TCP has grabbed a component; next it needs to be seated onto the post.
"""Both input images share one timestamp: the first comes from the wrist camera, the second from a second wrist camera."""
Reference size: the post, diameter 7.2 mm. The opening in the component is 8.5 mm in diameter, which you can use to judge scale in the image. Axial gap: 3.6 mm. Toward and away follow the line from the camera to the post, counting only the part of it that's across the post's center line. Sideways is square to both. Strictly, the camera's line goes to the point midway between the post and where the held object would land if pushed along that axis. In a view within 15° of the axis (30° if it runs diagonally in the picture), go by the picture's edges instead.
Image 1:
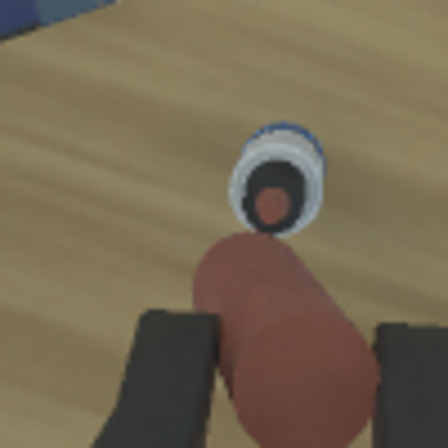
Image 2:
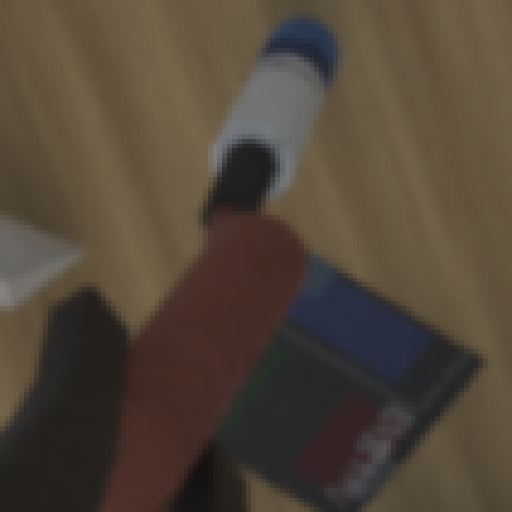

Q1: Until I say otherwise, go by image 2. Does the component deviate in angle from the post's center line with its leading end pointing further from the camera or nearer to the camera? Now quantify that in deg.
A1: 5 deg further
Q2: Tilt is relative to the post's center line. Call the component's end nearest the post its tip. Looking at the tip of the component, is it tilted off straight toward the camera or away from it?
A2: Away
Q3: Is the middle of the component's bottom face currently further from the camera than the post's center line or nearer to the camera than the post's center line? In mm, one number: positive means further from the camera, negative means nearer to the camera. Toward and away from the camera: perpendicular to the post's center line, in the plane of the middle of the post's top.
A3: -5
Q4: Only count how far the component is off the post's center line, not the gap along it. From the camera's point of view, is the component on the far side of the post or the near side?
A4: The near side
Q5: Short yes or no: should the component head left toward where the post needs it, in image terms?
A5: Yes
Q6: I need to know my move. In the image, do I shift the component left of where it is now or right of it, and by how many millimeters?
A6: Left of it, 5 mm
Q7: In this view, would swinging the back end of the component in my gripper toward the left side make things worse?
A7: Yes
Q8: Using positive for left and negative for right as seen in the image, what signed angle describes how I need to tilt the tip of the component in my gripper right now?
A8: 6°
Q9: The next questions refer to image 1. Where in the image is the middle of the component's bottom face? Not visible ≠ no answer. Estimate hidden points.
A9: x=248, y=288
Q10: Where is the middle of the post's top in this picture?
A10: x=270, y=214
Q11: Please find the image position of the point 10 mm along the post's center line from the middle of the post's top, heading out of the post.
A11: x=267, y=224
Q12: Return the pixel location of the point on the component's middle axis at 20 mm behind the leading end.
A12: x=268, y=321
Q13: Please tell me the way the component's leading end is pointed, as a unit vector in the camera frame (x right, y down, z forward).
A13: [-0.23, 0.03, 0.97]
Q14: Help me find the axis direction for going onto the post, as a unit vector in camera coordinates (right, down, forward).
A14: [-0.10, 0.04, 0.99]
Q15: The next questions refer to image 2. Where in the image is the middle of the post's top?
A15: x=208, y=260
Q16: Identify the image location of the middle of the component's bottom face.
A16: x=259, y=258
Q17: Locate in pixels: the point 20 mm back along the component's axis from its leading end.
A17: x=210, y=328
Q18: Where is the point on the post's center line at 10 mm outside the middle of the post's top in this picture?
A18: x=189, y=302
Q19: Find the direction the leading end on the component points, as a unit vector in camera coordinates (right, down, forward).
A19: [0.20, -0.24, 0.95]
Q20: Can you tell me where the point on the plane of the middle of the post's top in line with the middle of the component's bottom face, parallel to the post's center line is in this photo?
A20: x=265, y=243
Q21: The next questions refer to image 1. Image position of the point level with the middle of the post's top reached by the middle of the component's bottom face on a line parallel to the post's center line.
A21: x=250, y=283
